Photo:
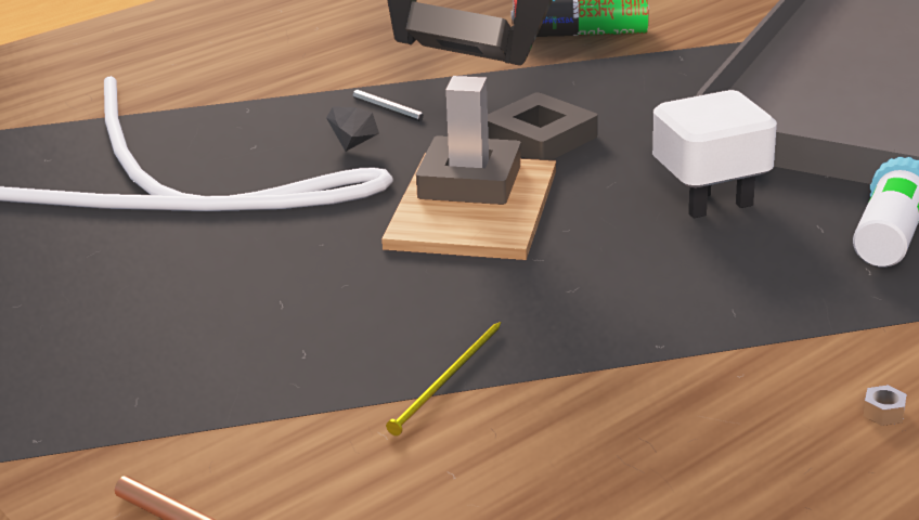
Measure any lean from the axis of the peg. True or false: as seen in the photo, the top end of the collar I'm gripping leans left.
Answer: False
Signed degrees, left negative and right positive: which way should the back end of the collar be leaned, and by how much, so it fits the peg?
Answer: -14.3°
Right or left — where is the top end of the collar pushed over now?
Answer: It is pushed over to the right.
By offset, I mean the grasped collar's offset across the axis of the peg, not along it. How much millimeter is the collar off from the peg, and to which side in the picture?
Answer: 2.2 mm to the left
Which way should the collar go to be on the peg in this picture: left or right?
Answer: right
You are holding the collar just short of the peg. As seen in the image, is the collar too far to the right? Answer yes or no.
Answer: No
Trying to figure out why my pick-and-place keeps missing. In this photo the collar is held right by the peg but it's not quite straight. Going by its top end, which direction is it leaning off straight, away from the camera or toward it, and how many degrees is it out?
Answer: Away from the camera, 30.5°
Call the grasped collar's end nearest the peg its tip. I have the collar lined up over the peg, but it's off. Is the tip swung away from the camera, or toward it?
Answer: Toward the camera.
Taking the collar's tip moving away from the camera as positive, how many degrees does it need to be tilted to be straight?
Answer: 30.5°
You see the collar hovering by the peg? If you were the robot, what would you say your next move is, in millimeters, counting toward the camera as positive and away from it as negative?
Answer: -9.2 mm
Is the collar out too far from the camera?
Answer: No
